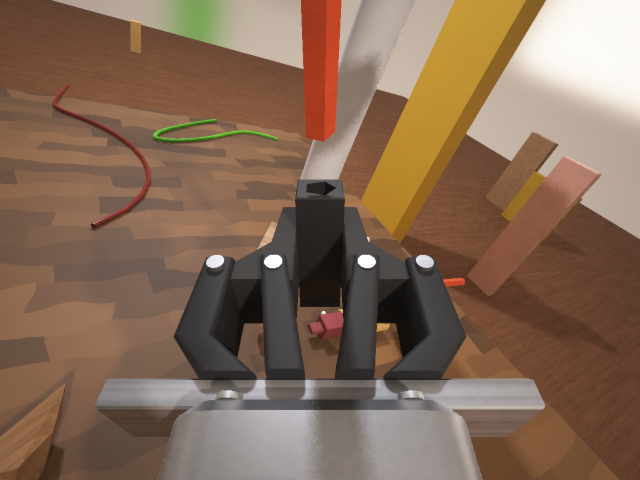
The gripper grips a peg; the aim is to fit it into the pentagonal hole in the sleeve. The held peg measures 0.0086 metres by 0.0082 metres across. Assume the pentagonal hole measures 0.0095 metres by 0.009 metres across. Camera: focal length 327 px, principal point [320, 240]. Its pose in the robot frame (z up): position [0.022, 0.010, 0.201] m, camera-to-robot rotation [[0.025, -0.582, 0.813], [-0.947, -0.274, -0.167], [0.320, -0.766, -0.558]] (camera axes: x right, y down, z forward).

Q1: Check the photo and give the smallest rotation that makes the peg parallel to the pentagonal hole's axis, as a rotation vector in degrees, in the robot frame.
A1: [-1, 19, -7]
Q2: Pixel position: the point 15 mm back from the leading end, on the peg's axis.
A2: [319, 80]
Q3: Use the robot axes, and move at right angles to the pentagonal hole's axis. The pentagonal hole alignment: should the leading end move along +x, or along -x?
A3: -x
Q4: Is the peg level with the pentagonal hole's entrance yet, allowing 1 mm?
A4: No
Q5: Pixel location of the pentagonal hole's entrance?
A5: [320, 187]
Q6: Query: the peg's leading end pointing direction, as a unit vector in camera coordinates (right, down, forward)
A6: [0.00, 0.58, 0.82]
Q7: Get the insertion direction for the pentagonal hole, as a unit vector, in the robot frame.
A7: [-0.03, -0.32, -0.95]
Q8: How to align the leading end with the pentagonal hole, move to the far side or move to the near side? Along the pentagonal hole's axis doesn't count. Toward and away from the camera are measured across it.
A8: Near side
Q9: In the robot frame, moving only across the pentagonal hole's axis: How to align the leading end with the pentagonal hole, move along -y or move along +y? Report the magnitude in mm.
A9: 0.3 mm -y
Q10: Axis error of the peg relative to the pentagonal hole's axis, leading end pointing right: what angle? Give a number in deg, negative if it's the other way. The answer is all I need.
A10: 0
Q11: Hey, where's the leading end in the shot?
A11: [319, 131]
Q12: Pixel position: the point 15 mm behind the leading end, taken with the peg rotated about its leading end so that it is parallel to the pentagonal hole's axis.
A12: [319, 72]
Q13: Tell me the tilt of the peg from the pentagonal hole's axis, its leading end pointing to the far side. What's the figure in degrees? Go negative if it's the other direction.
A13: +21
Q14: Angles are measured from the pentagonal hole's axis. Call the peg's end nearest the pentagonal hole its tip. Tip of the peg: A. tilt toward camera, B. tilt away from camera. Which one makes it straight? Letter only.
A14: A
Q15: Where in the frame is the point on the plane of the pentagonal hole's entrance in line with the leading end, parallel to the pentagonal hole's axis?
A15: [319, 182]
